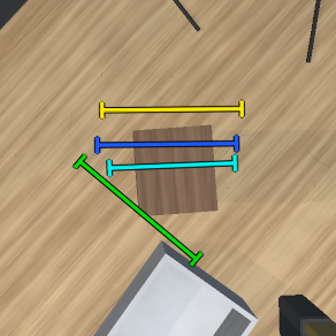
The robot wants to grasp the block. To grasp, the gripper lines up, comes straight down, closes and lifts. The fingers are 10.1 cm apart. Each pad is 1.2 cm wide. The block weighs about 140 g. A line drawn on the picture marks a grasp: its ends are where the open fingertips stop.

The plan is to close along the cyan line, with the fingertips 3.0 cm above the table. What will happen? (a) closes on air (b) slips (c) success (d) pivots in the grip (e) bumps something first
c
